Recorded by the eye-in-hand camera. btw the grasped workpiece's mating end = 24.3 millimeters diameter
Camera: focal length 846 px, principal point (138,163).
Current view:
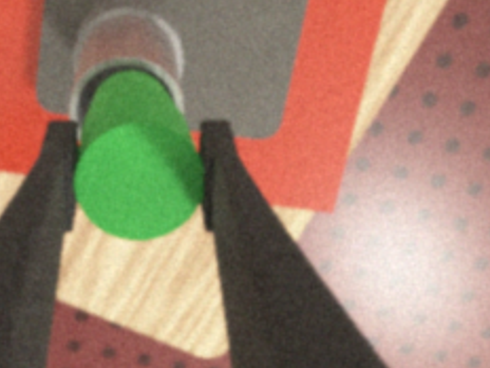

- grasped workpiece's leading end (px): (130,107)
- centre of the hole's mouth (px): (126,112)
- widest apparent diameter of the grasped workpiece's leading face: 75 px
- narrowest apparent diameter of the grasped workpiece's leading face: 70 px
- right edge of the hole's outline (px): (176,114)
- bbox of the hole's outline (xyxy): [76, 64, 176, 159]
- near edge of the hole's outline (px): (127,64)
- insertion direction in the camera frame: [0.00, -0.39, 0.92]
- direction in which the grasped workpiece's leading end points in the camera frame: [-0.05, -0.41, 0.91]
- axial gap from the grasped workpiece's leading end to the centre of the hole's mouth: 3.4 mm
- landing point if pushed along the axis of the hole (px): (130,102)
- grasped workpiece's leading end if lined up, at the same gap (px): (126,117)
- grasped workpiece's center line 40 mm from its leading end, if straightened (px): (128,173)
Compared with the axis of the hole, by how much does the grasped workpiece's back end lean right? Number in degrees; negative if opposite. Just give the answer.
3
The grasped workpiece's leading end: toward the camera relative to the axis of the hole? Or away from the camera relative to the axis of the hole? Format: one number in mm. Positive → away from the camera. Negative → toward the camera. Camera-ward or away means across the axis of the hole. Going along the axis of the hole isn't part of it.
-2.7
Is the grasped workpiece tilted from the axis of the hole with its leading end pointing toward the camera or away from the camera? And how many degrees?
toward, 1°
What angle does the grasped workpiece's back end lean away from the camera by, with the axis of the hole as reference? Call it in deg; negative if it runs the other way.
1
